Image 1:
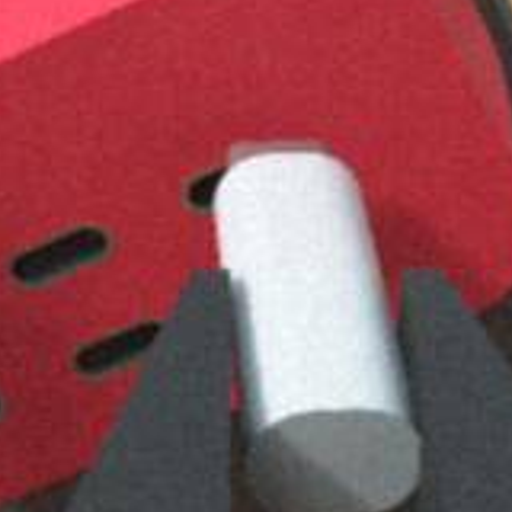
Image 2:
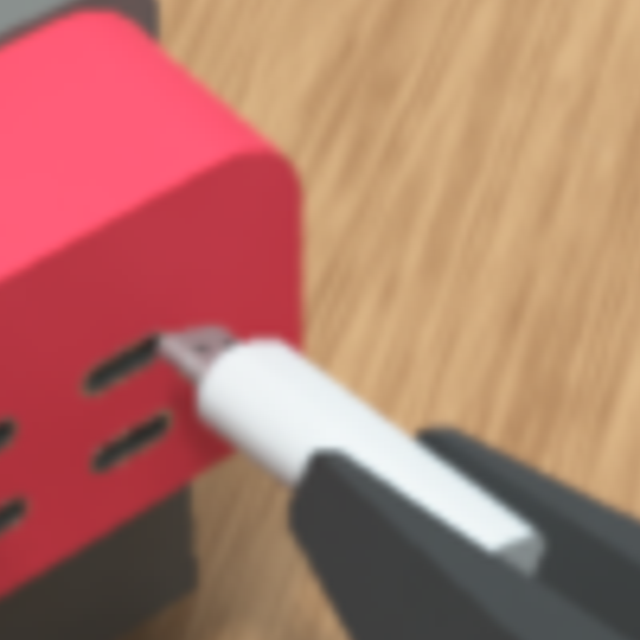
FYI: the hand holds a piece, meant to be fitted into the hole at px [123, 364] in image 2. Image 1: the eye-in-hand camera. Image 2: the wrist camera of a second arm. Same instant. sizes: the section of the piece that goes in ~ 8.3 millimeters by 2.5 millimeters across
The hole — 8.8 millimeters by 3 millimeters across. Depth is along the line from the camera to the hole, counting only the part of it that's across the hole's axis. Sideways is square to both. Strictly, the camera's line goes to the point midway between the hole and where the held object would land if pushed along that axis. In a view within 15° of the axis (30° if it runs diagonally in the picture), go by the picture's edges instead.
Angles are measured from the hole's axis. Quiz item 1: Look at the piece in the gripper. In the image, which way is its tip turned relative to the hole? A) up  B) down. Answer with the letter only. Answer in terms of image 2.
B

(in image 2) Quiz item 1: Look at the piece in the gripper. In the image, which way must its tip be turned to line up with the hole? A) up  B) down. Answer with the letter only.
A

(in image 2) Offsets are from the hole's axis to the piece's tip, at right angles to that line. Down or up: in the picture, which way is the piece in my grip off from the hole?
up

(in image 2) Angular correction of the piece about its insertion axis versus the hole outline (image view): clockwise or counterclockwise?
counterclockwise

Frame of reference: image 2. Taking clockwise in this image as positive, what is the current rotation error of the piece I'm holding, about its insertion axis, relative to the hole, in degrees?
+27.1°
